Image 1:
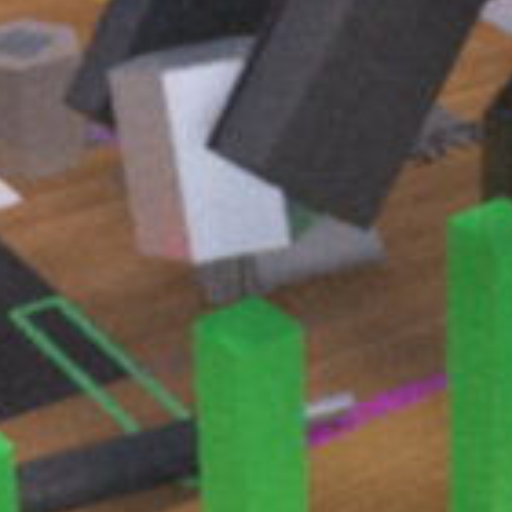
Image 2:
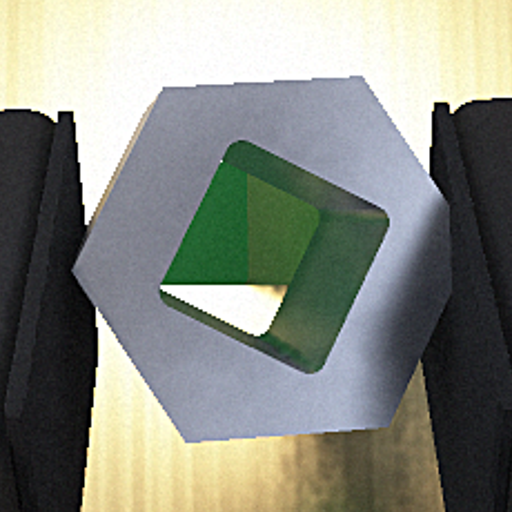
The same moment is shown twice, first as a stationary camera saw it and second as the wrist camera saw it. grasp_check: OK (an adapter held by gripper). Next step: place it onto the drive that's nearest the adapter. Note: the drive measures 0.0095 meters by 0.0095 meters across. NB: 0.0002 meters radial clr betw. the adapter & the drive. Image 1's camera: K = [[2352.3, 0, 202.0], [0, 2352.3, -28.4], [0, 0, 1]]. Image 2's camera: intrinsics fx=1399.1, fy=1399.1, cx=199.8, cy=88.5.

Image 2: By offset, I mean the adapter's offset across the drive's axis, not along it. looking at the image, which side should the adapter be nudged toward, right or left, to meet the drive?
left

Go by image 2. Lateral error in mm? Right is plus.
5.1 mm

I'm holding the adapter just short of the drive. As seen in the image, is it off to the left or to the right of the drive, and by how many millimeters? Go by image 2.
To the right, 5.1 mm

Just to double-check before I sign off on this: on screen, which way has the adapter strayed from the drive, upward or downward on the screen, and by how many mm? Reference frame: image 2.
Downward, 1.8 mm

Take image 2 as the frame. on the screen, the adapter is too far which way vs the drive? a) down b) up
a

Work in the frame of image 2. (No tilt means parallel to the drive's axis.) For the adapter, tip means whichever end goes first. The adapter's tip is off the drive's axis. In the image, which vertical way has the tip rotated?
Up

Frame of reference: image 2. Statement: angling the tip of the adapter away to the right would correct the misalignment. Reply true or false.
true

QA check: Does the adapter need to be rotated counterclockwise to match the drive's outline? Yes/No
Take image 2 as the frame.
Yes

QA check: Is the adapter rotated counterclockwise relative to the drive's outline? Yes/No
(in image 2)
No

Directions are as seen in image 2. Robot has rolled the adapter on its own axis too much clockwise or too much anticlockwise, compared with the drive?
clockwise
